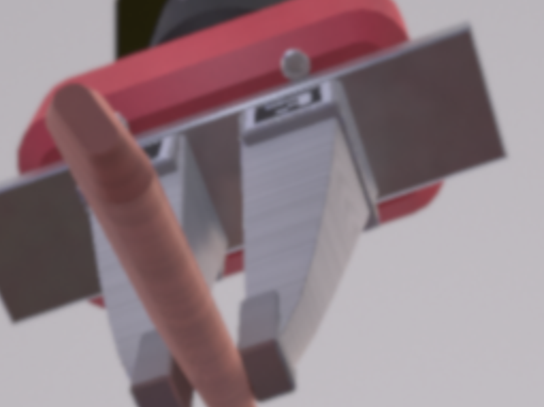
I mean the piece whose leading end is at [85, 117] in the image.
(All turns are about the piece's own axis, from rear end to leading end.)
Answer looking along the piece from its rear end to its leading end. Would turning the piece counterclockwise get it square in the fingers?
Yes
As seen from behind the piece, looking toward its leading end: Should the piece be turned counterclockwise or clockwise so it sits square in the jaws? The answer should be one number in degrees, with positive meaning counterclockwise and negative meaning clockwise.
19.1
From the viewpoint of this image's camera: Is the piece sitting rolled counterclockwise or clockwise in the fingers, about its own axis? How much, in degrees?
19.1° counterclockwise
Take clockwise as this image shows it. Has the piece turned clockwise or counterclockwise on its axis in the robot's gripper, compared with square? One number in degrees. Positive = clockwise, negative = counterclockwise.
-19.1
